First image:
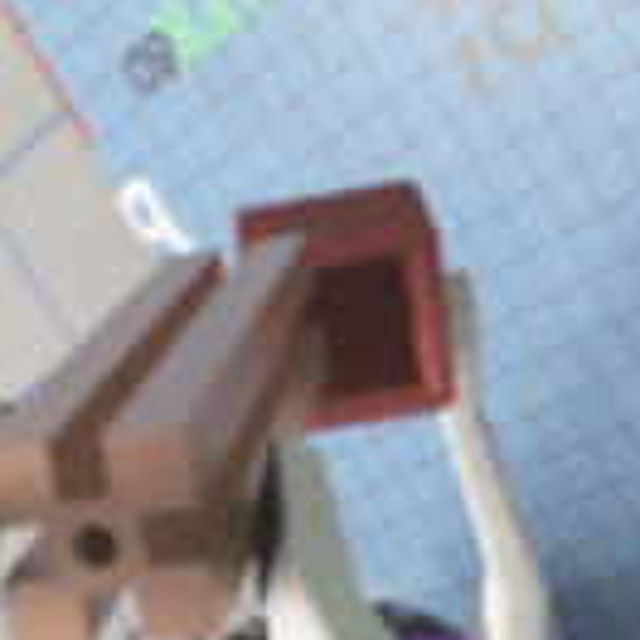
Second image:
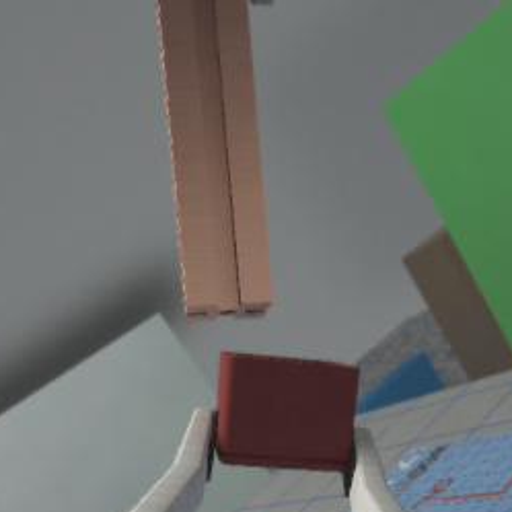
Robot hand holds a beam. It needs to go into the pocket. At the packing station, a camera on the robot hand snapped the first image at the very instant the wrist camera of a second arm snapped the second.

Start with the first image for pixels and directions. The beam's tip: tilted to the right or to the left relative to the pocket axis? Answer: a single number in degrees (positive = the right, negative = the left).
9

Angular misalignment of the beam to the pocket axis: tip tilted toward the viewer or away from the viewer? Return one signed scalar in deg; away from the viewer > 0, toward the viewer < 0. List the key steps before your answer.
Tip at (249, 313)
50 mm back along its center line: (189, 404)
If it were straight, that would be at (265, 462)
The difference has a component of 66.7 px toward the viewer
At about 7.78 px/mm, that's 66.7 / 7.78 = 8.6 mm
Its rear end leans asin(8.6 / 50) = 10° that way, so its tip points away from the viewer
=> 10

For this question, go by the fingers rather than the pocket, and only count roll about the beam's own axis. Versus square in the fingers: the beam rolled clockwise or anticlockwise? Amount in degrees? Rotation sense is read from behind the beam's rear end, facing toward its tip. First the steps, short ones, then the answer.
Across its tip, its midline runs from (182, 323) to (317, 303)
Square in the fingers, that would run from (182, 300) to (317, 327)
So it's rolled about 20° anticlockwise
=> 20 degrees anticlockwise

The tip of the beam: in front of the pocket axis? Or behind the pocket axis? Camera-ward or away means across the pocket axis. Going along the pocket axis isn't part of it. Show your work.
The first image: tip at (249, 313), pocket at (349, 334)
The second image: tip at (227, 312), pocket at (286, 359)
Let g be the gap along the axis, d the offset away from the first image's camera, and s the offset to the right in the first image
s ≈ -14.0 mm
In the first image it looks -6.6 mm out along the axis: 0.37 g + 0.93 d + 0.07 s = -6.6
In the second image it looks 9.9 mm out along the axis: 1.0 g - 0.03 d + 0.01 s = 9.9
Solving: g = 9.7 mm, d = -9.9 mm
=> In front
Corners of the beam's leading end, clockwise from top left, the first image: (169, 254), (306, 233), (328, 371), (194, 389)
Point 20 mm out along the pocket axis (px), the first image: (362, 386)
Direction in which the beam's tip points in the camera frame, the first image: [0.15, -0.38, 0.91]
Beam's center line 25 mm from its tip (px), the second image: (218, 208)
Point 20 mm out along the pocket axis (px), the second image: (293, 272)
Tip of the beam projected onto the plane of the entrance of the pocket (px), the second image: (224, 352)
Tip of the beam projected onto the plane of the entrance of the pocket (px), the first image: (246, 290)

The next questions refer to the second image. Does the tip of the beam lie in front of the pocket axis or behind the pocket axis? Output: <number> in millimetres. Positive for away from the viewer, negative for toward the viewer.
8.4

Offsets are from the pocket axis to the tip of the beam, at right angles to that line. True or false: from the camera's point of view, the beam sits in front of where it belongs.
False
